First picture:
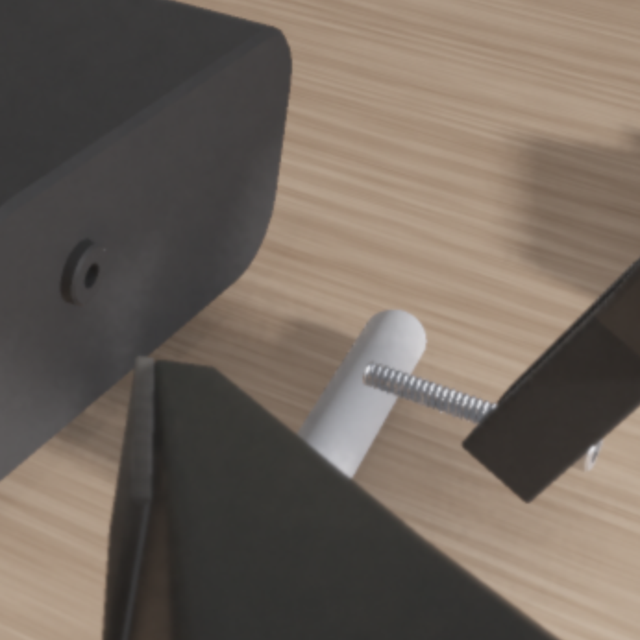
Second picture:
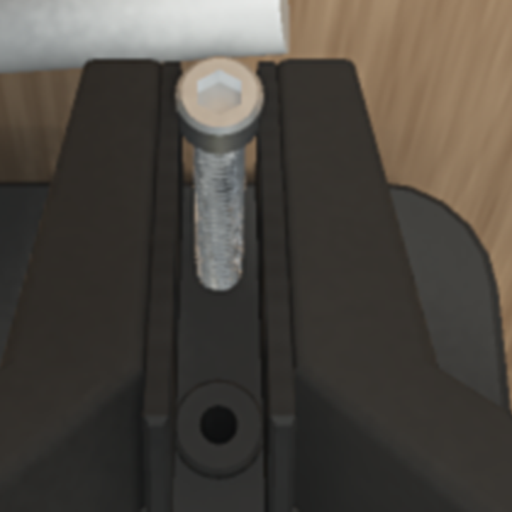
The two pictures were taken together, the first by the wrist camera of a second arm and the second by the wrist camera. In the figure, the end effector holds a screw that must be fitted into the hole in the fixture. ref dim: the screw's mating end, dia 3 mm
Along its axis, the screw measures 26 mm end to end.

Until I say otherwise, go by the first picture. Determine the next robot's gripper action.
It's lined up and straight, so guide it straight in.
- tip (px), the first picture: (367,372)
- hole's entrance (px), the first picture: (91,275)
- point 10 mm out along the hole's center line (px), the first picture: (164,301)
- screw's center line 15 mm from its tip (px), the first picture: (497,417)
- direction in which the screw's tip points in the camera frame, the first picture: [-0.82, -0.34, 0.47]
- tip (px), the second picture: (219,270)
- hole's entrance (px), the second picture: (218,424)
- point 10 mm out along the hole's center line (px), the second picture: (218,388)
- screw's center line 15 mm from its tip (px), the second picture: (219,176)
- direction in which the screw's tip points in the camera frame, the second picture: [0.00, 0.58, 0.81]
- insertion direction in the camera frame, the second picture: [0.00, 0.58, 0.81]
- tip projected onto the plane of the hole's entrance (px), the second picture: (219,424)
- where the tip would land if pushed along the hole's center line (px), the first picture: (91,276)
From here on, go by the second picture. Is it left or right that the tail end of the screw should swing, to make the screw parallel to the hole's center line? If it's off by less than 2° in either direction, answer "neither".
neither
